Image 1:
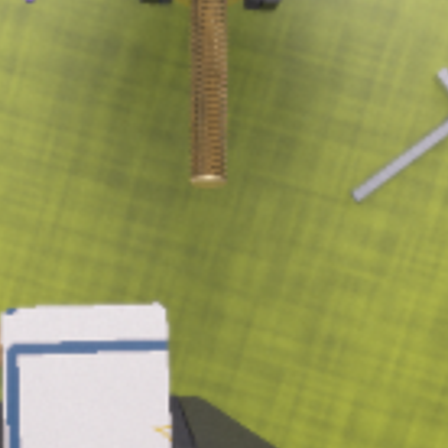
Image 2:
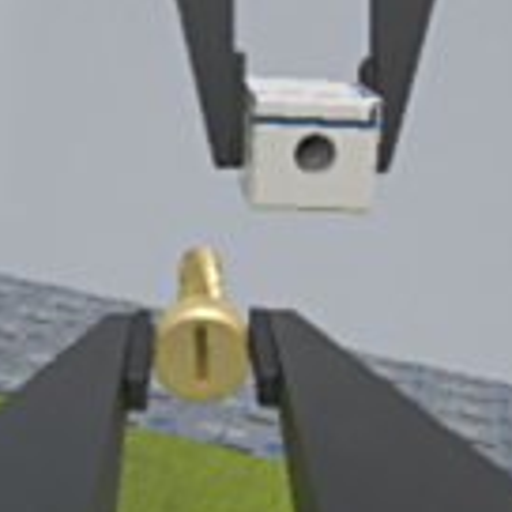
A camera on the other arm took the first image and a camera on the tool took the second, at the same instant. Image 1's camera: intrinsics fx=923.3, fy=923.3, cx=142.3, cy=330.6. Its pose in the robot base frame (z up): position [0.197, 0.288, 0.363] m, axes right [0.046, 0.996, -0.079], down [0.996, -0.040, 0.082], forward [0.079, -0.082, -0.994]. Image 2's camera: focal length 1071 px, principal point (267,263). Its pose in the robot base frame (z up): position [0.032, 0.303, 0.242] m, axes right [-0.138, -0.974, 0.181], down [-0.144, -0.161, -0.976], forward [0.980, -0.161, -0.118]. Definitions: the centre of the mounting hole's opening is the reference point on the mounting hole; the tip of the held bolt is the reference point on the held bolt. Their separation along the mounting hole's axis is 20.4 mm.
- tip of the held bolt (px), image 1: (208,183)
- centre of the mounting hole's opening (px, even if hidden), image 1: (85,312)
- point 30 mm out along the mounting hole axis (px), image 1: (78,95)
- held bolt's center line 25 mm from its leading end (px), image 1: (208,24)
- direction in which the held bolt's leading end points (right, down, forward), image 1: [-0.01, 1.00, -0.08]
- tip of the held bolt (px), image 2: (199,265)
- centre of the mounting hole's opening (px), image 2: (315,154)
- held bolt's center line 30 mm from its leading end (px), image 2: (201,340)
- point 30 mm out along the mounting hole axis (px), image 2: (348,197)
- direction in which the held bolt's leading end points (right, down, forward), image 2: [-0.07, -0.30, 0.95]
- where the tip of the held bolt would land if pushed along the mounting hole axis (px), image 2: (193,228)
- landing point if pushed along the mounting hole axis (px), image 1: (213,317)
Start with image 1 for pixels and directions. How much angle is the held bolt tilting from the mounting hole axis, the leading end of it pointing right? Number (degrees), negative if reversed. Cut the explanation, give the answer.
-2
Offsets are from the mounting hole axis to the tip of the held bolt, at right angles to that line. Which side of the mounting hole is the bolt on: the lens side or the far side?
the far side
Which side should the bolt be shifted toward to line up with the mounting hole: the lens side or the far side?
the lens side
